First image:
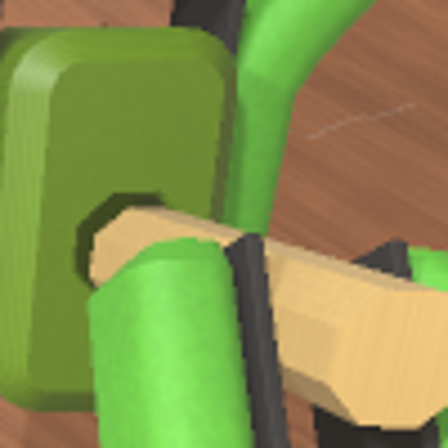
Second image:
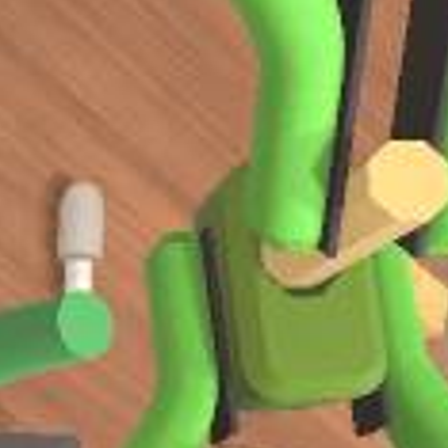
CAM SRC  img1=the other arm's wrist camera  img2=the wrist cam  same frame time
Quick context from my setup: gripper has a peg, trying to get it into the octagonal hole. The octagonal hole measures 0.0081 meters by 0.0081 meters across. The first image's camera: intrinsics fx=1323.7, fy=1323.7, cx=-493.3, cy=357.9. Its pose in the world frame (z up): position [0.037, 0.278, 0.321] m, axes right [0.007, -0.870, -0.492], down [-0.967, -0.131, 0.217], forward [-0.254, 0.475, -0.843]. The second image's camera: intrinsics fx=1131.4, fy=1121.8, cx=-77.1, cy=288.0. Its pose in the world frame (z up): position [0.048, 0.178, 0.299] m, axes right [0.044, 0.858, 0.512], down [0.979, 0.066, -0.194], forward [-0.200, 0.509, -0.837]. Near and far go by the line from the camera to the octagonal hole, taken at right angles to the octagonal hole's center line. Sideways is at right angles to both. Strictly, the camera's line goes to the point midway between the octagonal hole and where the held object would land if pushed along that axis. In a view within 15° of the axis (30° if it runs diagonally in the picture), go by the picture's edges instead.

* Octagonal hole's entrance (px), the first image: (131, 248)
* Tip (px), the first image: (141, 258)
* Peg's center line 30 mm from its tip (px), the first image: (391, 355)
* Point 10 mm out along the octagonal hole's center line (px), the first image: (196, 272)
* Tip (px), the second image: (294, 255)
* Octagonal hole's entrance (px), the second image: (302, 261)
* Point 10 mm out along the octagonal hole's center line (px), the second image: (333, 241)
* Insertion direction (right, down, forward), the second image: [-0.02, 0.20, 0.98]
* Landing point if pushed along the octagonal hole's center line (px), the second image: (294, 256)
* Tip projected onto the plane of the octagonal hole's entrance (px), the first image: (140, 257)
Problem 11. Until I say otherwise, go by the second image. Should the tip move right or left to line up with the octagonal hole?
Right
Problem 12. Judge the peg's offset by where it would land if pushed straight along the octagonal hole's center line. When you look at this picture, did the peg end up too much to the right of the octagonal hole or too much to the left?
left
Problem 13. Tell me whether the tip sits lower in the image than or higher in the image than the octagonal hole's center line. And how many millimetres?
Higher, 0.7 mm
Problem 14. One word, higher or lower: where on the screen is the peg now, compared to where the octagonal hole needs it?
higher
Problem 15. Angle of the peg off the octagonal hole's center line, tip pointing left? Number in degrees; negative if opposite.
0.0
